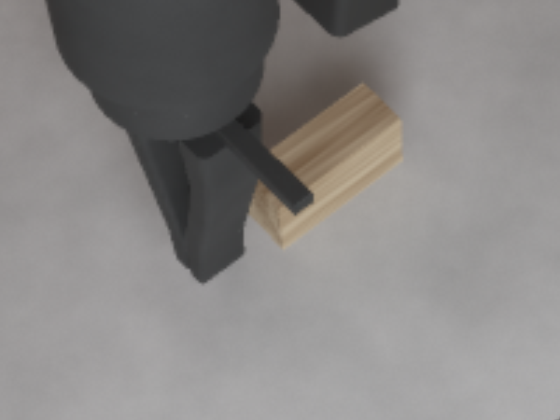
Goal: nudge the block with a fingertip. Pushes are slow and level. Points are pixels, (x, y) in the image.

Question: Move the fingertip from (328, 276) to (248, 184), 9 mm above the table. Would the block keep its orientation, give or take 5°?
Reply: No.
